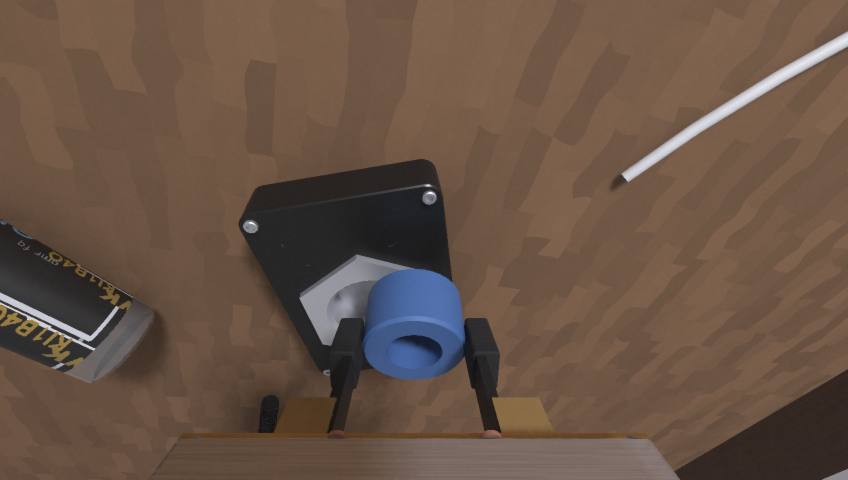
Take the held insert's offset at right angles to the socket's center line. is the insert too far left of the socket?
no
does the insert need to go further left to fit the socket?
yes
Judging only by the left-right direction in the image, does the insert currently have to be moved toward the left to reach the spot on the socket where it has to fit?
Yes
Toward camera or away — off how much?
20.7 mm toward the camera.
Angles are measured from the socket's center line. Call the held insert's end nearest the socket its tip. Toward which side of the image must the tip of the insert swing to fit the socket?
Left
